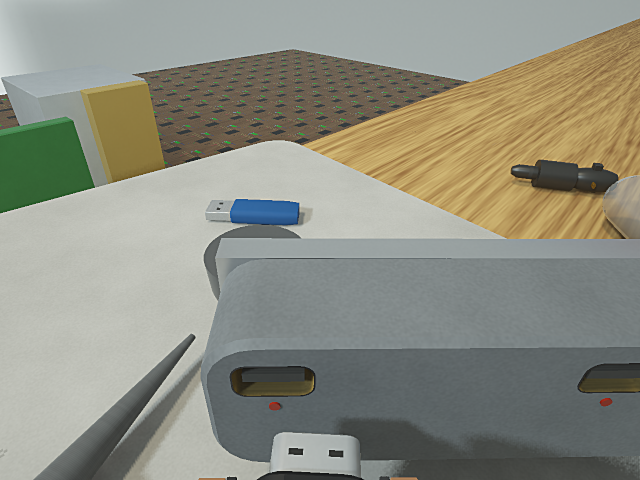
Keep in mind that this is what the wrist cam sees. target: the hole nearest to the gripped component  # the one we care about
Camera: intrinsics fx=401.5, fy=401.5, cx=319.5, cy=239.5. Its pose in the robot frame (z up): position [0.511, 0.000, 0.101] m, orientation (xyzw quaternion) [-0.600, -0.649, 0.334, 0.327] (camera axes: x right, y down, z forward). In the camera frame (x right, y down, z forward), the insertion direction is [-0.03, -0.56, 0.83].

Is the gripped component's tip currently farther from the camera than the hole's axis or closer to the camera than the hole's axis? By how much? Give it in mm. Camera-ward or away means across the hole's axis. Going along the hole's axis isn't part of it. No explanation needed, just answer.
farther, 3.3 mm
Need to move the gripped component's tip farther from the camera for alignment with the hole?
no
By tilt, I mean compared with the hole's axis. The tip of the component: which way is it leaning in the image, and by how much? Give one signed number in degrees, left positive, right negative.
-4°
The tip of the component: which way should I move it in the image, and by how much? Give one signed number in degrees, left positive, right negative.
4°
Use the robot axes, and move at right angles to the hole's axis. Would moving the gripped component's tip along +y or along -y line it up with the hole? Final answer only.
-y
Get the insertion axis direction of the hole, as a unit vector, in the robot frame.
[-1.00, -0.09, 0.00]
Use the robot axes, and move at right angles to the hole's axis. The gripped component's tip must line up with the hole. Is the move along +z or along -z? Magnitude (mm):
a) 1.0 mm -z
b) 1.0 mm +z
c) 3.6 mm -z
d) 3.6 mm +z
d
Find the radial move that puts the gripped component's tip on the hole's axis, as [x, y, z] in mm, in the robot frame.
[0.7, -7.1, 3.6]
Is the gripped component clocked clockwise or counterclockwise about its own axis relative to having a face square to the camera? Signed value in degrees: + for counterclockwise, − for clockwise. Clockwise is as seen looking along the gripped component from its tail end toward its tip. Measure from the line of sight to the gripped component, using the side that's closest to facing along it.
1
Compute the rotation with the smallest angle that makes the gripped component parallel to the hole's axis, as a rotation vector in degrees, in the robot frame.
[0, 0, 4]
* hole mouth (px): [273, 382]
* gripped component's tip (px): [316, 445]
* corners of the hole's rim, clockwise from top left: [229, 367], [314, 367], [313, 395], [234, 396]
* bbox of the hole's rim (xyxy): [229, 367, 314, 396]
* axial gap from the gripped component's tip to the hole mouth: 9.0 mm
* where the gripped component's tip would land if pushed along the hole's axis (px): [315, 394]
